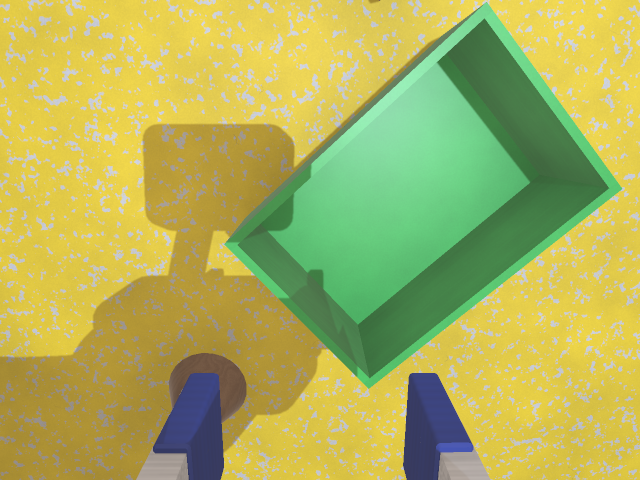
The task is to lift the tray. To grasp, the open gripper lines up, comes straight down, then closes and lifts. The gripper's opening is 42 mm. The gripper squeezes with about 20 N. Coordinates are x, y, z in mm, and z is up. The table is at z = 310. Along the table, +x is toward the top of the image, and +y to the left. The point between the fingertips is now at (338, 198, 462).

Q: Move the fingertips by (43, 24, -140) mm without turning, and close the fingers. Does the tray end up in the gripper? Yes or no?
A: No

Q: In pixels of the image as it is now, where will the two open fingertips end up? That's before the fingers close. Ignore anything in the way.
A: (228, 173) and (308, 174)

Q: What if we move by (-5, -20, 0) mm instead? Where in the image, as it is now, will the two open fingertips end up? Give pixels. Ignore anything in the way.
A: (308, 439) and (488, 439)

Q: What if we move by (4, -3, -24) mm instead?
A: (250, 353) and (399, 353)

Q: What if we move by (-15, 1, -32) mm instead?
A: (244, 396) and (380, 396)

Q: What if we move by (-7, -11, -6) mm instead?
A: (272, 431) and (442, 430)

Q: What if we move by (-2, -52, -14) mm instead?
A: (431, 393) and (591, 393)

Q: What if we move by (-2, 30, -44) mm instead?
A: (160, 338) and (288, 338)

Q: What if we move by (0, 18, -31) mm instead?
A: (184, 354) and (325, 354)
